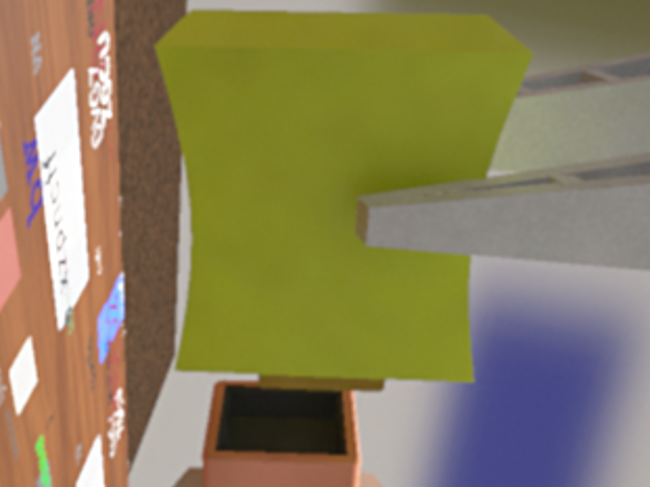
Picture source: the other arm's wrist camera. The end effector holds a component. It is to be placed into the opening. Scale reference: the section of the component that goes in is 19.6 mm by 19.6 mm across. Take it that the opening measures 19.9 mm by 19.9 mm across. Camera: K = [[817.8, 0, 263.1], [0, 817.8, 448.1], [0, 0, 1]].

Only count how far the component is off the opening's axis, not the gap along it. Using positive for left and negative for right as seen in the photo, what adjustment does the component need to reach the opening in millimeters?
+6 mm
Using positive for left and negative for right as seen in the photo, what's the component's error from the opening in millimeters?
-6 mm
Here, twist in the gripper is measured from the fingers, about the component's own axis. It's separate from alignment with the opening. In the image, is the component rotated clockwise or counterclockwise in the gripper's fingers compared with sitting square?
clockwise
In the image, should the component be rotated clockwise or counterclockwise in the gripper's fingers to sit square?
counterclockwise
